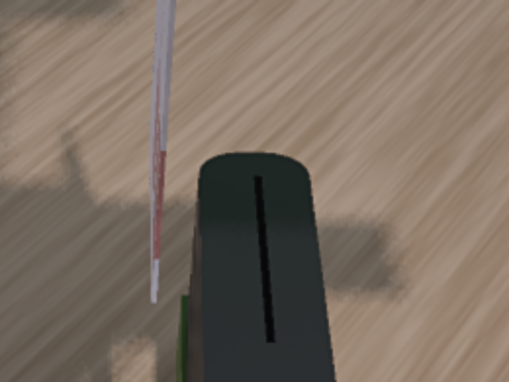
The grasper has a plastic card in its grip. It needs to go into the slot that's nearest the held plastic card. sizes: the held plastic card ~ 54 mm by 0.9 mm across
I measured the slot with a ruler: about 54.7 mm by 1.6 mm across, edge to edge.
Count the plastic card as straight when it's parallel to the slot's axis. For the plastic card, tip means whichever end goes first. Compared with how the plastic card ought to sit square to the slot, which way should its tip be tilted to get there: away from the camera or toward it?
Toward it

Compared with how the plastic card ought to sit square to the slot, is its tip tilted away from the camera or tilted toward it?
Away from the camera

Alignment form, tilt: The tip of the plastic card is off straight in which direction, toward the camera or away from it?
The tip is off straight by 4° away from the camera.

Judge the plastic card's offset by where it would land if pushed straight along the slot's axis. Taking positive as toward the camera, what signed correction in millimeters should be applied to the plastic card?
+9 mm

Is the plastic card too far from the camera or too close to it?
Too far from the camera, by 9 mm.

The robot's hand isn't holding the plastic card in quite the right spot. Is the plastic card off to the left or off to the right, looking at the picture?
It's off to the left.

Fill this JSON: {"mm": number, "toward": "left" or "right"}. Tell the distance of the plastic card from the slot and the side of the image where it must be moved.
{"mm": 21, "toward": "right"}

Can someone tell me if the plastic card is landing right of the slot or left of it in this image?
It's landing left of it.
